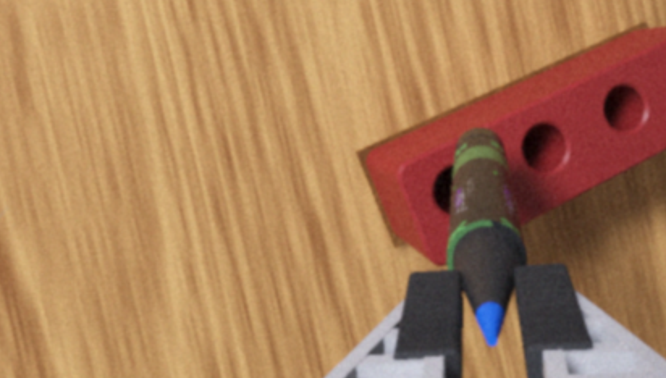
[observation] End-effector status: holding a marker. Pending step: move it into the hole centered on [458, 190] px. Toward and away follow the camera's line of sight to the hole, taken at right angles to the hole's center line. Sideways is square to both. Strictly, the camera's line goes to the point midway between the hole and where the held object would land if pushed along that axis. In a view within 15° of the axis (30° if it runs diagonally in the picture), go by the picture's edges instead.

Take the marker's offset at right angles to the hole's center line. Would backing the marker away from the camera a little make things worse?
No

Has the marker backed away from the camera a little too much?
No

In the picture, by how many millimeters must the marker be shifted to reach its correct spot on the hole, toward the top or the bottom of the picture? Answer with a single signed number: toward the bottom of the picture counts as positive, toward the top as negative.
+14.2 mm

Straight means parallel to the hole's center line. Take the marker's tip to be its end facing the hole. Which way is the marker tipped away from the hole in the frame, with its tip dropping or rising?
rising

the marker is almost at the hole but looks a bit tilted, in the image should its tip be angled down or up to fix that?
its tip should be angled down.

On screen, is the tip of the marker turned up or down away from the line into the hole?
up

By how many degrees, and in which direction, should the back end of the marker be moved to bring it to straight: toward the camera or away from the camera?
16°, away from the camera

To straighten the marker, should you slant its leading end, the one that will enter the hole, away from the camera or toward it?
toward

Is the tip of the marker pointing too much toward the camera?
No
